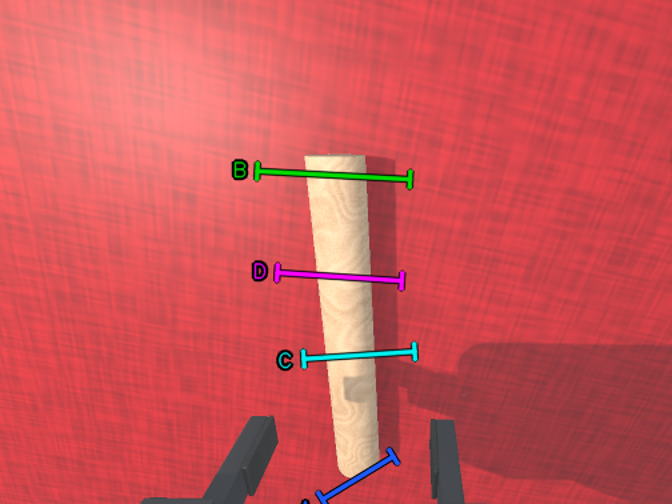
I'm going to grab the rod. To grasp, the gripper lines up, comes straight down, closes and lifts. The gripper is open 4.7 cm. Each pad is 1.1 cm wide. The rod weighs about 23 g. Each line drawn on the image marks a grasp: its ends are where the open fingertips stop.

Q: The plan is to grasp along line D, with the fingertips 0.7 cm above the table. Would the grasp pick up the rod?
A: Yes
